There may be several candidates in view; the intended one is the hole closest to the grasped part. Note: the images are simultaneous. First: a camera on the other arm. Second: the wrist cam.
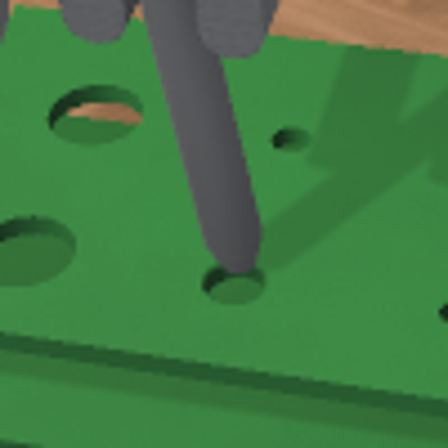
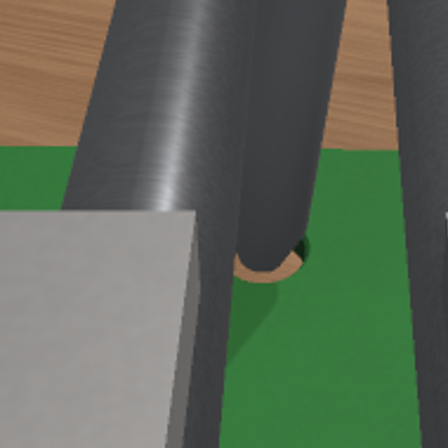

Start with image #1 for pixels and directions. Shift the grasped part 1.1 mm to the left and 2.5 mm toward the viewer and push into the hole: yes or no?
No. Swing the grasped part's upper end 7 deg to the right and 3 deg toward the viewer, pivoting on its bottom. Then make that move, and guide it straight in.

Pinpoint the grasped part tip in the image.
(240, 262)

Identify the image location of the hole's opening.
(235, 281)

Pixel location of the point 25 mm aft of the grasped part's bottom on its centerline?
(209, 143)

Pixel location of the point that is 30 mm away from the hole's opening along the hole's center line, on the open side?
(222, 139)

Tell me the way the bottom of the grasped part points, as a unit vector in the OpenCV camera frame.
[0.16, 0.79, 0.59]

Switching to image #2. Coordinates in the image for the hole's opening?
(263, 248)

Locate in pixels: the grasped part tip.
(260, 255)

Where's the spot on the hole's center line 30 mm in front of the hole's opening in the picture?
(258, 44)

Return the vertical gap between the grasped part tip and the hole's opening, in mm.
1.5

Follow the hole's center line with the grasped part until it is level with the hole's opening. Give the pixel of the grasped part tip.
(261, 265)

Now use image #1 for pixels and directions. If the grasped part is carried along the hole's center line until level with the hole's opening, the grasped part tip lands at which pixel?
(241, 269)
